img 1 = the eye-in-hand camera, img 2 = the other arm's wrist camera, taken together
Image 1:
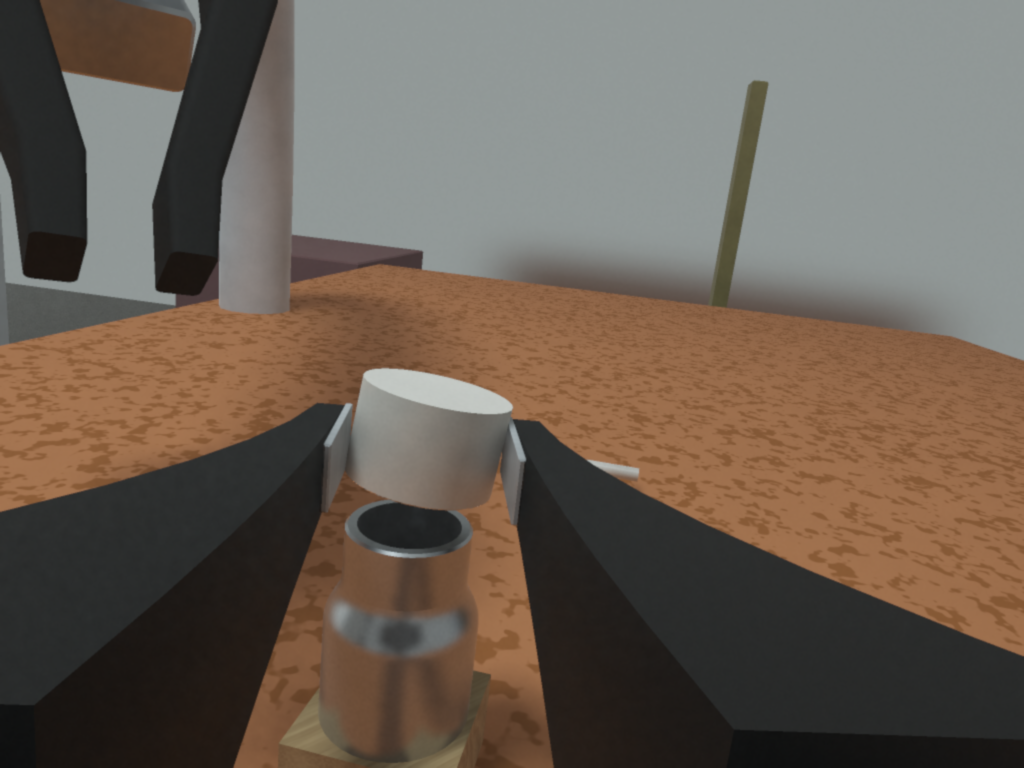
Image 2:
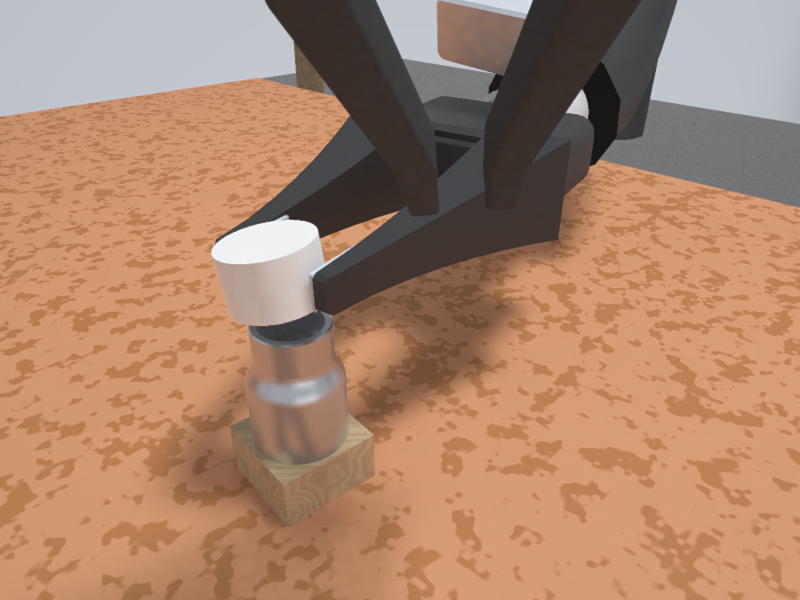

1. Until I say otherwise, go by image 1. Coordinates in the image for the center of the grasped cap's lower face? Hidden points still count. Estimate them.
x=418, y=479

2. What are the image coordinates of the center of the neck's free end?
x=410, y=524

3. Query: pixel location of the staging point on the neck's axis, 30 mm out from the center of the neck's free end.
x=421, y=385

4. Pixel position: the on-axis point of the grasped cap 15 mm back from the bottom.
x=434, y=411

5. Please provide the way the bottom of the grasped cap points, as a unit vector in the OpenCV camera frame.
[-0.24, 0.96, 0.17]

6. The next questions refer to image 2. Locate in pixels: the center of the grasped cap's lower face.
x=280, y=300

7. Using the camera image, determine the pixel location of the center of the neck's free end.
x=290, y=322

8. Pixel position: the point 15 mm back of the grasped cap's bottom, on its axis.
x=268, y=255

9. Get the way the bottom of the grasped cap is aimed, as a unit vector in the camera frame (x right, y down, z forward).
[0.14, 0.87, 0.47]

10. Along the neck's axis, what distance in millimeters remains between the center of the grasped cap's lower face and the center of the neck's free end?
8.9 mm

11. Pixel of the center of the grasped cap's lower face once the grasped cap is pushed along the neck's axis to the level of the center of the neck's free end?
x=283, y=324

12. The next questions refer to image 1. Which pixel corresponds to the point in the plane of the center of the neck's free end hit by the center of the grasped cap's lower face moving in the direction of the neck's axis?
x=415, y=519

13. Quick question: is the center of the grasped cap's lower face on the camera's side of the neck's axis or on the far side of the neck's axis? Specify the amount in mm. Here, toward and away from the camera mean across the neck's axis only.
far side, 2.4 mm

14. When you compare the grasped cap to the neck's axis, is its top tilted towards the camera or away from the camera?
away

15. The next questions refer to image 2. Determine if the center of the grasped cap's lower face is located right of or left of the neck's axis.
left

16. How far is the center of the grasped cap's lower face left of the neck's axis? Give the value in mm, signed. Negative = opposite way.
2.4
